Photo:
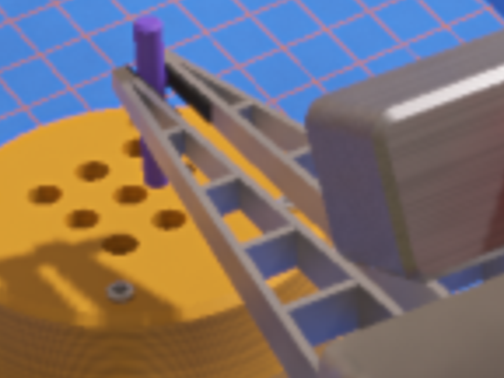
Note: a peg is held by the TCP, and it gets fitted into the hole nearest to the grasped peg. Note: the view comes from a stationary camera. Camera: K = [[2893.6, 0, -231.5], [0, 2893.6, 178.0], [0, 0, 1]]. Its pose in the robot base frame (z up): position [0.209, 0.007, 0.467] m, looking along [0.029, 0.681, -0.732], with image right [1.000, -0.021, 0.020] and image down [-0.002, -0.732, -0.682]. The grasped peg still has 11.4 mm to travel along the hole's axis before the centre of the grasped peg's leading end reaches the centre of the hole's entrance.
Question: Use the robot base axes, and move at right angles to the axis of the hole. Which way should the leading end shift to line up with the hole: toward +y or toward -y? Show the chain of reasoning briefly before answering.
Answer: Move to the right ≈ 1.6 mm, along [0.98, -0.05, 0.17]
Move away from the viewer ≈ 3.8 mm, along [0.09, 0.97, -0.23]
y: 1.6 × -0.05 + 3.8 × 0.97 = 3.6 mm
Final answer: +y

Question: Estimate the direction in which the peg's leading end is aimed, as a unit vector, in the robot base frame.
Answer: [0.14, -0.21, -0.97]

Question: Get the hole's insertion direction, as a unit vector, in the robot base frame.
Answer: [0.16, -0.24, -0.96]

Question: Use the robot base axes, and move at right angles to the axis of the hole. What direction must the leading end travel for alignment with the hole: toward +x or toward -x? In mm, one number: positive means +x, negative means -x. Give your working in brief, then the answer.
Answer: Move to the right ≈ 1.6 mm, along [0.98, -0.05, 0.17]
Move away from the viewer ≈ 3.8 mm, along [0.09, 0.97, -0.23]
x: 1.6 × 0.98 + 3.8 × 0.09 = 1.9 mm
Final answer: +1.9

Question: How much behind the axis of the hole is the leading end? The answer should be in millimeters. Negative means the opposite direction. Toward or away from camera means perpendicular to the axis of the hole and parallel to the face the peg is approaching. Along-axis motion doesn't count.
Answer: -3.8

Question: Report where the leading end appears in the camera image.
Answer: (157, 183)

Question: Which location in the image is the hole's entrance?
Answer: (168, 219)

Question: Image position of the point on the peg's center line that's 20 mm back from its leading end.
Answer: (152, 100)

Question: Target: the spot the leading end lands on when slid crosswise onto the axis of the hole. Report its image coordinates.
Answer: (165, 172)

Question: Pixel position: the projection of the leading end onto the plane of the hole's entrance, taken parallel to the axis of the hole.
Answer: (161, 230)
